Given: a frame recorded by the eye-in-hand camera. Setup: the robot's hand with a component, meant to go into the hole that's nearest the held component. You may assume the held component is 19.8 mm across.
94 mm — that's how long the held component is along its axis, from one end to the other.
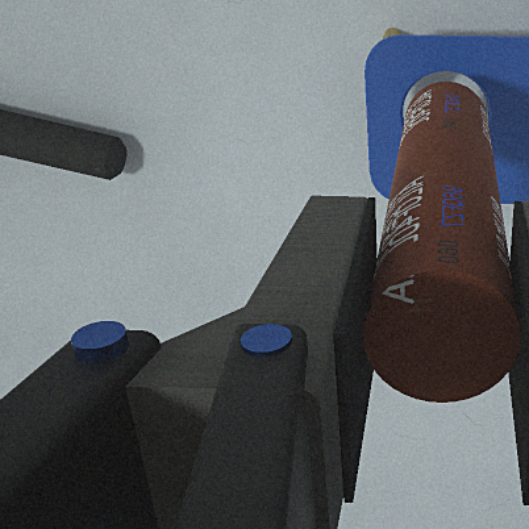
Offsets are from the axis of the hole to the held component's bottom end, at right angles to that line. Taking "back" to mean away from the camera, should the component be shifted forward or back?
back
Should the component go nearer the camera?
No
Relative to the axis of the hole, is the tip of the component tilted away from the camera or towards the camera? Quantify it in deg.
away, 1 deg
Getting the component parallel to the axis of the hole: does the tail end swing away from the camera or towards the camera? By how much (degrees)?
away, 1 deg
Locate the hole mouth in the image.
(445, 115)
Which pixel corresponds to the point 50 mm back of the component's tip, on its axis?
(444, 204)
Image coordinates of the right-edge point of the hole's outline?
(488, 116)
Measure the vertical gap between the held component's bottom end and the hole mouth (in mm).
17.6 mm
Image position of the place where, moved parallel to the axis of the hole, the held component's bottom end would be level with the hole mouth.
(446, 101)
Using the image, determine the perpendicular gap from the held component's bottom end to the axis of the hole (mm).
3.6 mm
